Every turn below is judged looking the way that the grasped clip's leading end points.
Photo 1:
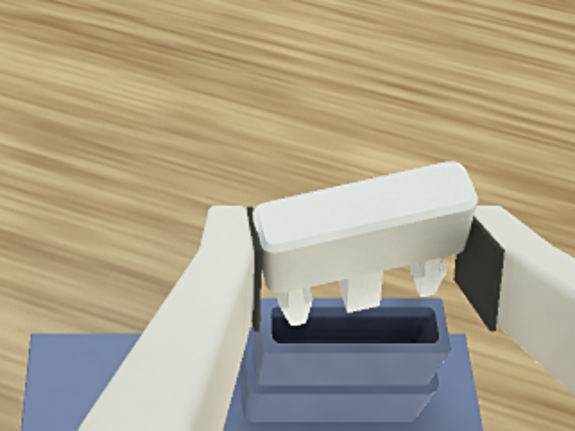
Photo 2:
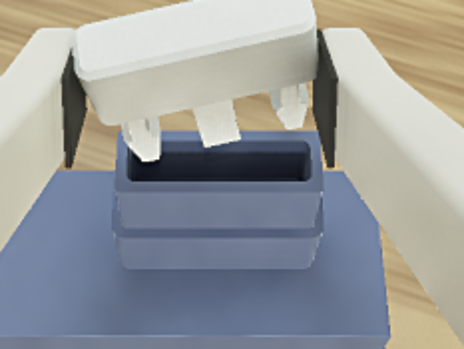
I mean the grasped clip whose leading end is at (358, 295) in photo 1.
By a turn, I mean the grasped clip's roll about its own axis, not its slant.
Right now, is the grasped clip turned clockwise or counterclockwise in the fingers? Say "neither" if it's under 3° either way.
Counterclockwise
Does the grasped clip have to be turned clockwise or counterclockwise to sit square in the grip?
Clockwise
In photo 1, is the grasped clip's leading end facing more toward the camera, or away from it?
Away
